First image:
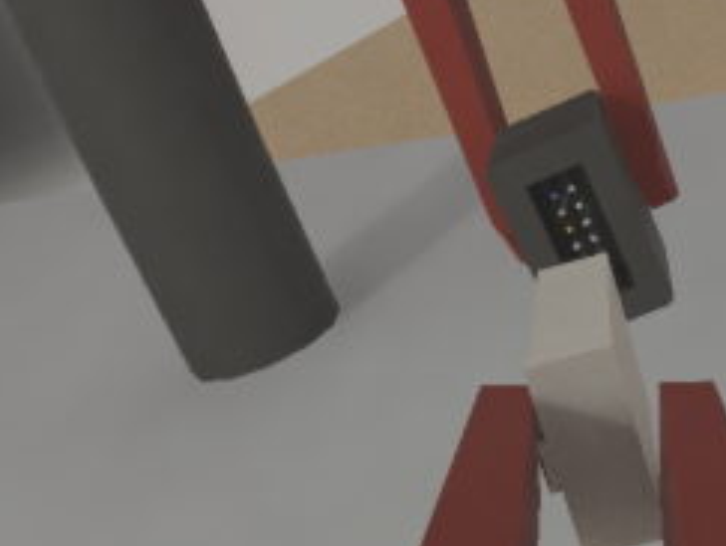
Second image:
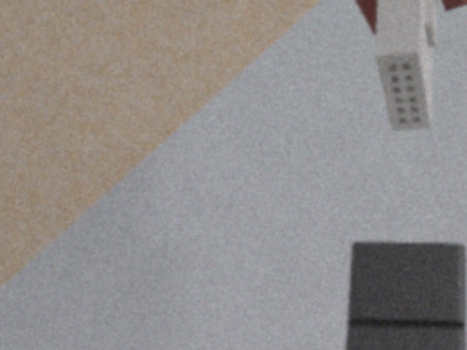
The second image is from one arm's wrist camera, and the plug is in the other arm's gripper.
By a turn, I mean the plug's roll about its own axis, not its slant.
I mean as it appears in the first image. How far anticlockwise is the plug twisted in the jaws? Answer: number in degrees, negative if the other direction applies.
14.6
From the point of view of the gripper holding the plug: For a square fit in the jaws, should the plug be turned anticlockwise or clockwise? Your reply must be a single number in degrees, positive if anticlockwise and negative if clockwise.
-14.6
